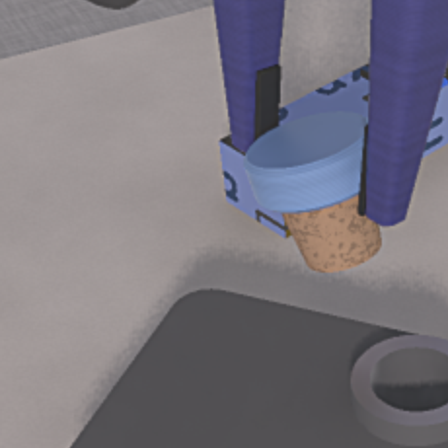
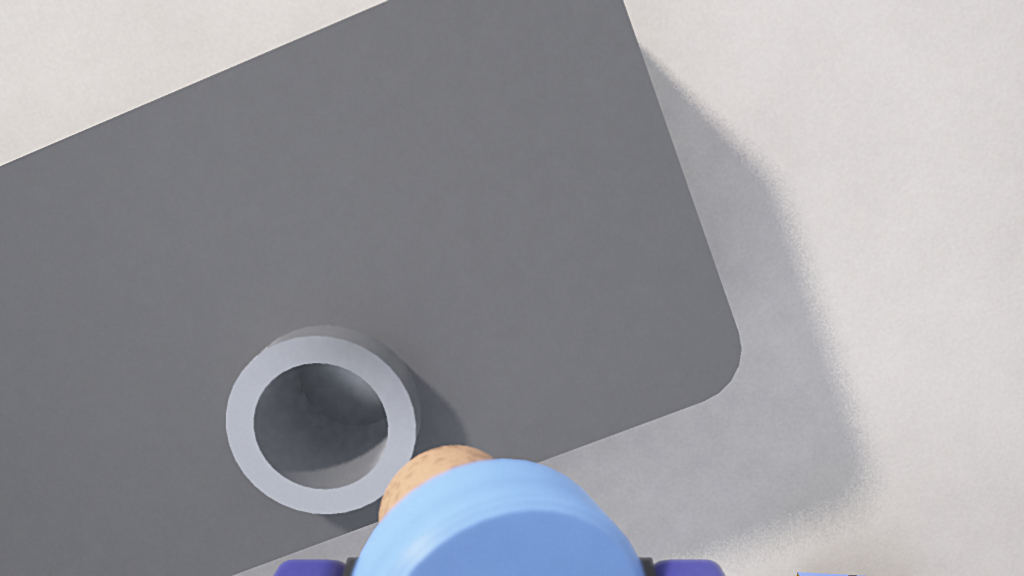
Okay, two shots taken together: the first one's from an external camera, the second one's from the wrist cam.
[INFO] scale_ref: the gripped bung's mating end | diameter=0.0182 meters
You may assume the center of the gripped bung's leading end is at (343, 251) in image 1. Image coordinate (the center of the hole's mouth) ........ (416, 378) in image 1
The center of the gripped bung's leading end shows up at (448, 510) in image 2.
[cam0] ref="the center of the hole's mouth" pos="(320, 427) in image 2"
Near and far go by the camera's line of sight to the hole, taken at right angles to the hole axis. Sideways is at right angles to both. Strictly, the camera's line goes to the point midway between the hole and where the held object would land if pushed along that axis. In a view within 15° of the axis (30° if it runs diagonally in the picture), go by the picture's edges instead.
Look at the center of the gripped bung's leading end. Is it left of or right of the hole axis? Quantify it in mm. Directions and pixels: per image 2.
Right, 19 mm

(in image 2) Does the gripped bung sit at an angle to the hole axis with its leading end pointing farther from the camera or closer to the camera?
Farther

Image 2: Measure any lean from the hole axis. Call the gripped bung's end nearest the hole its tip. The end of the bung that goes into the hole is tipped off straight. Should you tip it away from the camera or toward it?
toward

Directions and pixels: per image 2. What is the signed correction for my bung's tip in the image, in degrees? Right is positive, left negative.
16°

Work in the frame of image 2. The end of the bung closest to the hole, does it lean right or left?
It leans left.

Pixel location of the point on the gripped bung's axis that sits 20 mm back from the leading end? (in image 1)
(313, 159)

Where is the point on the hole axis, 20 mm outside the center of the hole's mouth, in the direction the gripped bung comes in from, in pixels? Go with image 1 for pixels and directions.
(416, 303)

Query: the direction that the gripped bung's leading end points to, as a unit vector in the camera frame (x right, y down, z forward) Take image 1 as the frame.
[0.22, 0.80, 0.56]

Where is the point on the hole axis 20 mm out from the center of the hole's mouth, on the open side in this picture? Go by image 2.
(278, 495)

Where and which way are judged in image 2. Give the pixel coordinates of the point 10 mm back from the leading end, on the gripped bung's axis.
(470, 556)

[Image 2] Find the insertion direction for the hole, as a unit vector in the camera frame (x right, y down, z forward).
[0.00, -0.21, 0.98]

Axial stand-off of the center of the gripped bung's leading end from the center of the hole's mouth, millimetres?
22 mm

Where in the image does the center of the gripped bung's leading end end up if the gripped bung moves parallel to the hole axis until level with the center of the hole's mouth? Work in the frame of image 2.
(460, 433)

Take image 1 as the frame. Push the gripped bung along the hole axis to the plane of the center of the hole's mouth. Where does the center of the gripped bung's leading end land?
(348, 334)

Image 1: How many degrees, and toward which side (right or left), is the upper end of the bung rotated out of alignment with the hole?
14° to the left

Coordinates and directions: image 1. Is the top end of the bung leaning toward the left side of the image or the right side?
Left side
